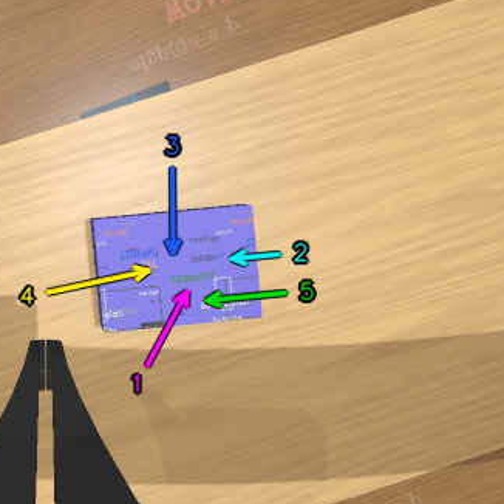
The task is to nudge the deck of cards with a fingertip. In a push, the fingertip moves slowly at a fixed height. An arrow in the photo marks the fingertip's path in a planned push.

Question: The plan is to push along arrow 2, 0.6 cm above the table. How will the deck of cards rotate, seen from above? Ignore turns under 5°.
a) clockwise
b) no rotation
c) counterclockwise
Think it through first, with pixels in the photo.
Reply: The push goes from (279, 254) to (232, 258).
In the photo, it goes mostly left.
The center of mass is at (173, 266).
The push's line passes through the center of mass.
Pushing left, through the center of mass, slides it with almost no turn.
Answer: b
